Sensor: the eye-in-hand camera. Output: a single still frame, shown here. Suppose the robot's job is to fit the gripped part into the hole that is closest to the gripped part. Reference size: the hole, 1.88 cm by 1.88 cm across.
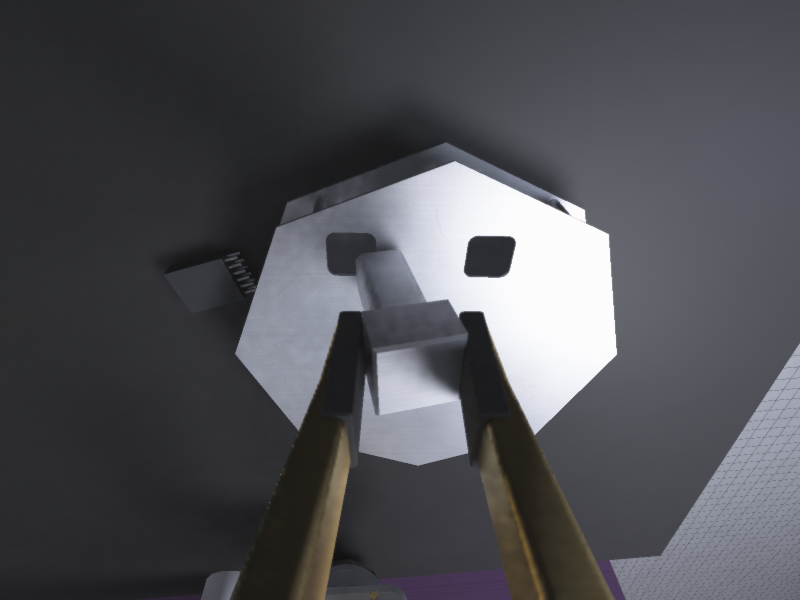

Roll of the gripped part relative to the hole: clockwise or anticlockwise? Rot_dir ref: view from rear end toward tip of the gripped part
anticlockwise
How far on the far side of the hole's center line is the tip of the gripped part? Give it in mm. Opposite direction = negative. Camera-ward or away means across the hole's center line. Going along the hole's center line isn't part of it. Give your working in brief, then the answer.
Tip at (379, 271), hole at (351, 255)
Gap along the axis ≈ 1.7 mm
Pushed straight in, it lands at (379, 268)
Its miss has a component of 12.5 px further from the camera
Scale that way ≈ 2.24 px/mm
Offset = 12.5 / 2.24 = 5.6 mm
Answer: 5.6
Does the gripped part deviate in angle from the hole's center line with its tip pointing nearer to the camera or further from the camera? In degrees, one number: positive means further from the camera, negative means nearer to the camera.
1
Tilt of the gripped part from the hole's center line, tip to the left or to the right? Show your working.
Tip at (379, 271)
50 mm back along its center line: (412, 357)
If it were straight, that would be at (381, 361)
The difference has a component of 31.5 px to the right
At about 3.42 px/mm, that's 31.5 / 3.42 = 9.2 mm
Its rear end leans asin(9.2 / 50) = 11° that way, so its tip points to the left
Answer: left
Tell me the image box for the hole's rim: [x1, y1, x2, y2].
[324, 232, 376, 276]
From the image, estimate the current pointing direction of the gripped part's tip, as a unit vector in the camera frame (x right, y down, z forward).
[-0.23, -0.56, 0.79]
